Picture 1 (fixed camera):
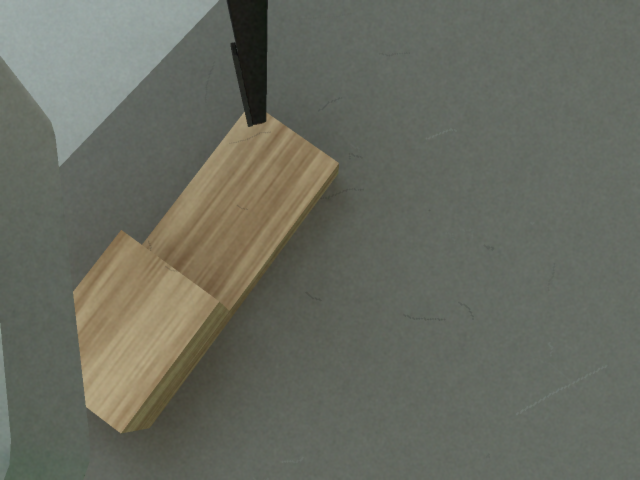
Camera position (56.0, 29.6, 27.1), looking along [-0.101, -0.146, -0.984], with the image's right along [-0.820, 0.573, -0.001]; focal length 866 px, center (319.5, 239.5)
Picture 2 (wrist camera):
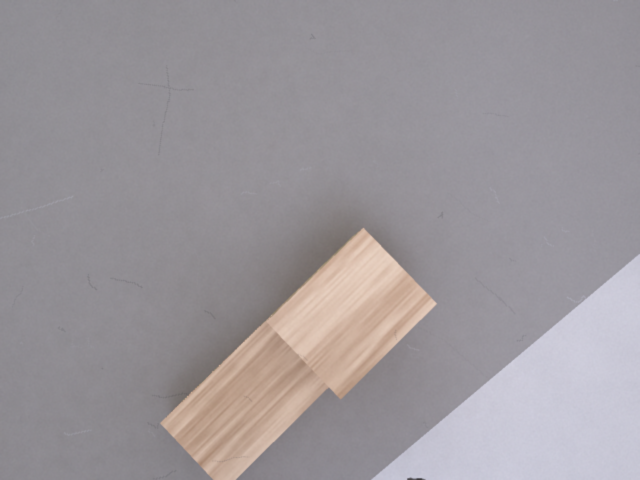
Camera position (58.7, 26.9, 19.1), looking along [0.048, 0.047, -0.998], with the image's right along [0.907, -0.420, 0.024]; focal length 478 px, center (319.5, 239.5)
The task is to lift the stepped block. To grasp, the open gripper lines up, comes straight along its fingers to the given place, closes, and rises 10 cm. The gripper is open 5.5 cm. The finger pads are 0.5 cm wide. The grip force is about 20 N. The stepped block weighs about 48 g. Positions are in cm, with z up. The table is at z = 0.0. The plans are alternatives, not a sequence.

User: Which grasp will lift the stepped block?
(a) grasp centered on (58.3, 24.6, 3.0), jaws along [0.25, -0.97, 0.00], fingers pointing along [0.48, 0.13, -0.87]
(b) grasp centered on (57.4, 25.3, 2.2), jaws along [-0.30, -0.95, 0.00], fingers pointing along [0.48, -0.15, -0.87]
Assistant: (a)

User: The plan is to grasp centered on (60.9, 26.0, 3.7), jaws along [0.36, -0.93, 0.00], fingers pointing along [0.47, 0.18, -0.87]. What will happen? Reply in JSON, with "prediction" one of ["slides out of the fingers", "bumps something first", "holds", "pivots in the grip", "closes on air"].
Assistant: {"prediction": "holds"}

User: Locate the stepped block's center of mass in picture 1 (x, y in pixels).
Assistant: (169, 294)
